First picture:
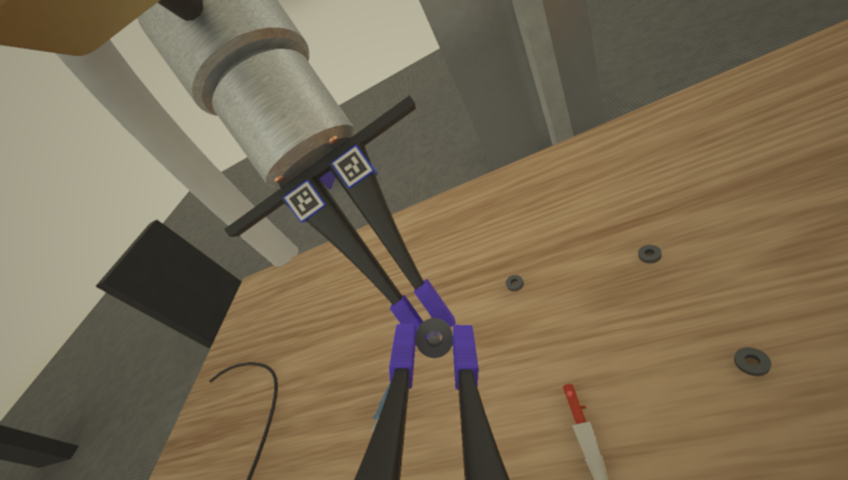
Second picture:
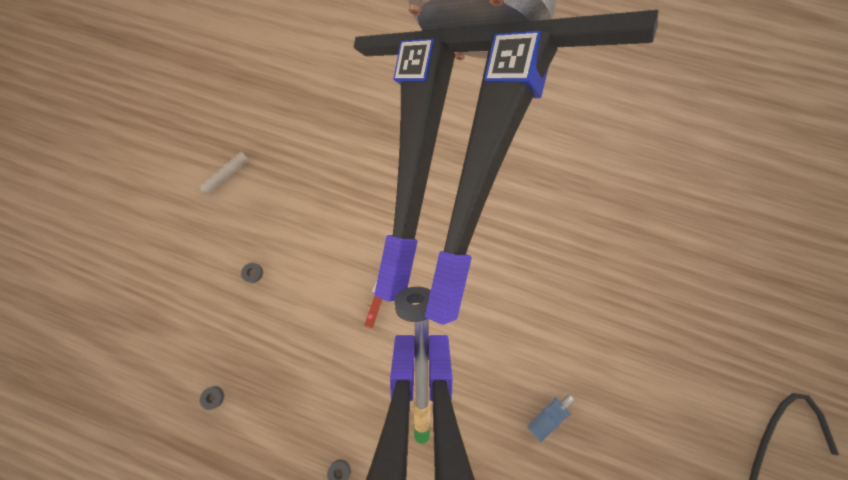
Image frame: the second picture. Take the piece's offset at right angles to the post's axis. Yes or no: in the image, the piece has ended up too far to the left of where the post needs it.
Yes
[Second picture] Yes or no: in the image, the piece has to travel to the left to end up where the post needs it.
No
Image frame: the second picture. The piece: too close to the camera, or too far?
Too close
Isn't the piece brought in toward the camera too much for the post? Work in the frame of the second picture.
Yes
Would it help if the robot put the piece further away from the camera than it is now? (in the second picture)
Yes
